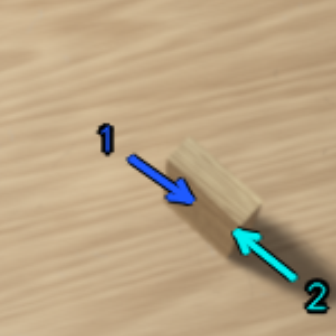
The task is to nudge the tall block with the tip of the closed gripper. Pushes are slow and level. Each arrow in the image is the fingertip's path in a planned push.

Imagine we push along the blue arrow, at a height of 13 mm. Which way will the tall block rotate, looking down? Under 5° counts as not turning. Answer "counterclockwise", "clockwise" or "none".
none

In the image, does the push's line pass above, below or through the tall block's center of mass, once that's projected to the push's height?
Through it

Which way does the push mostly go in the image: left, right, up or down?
right

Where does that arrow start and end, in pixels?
From [131, 159] to [189, 199]
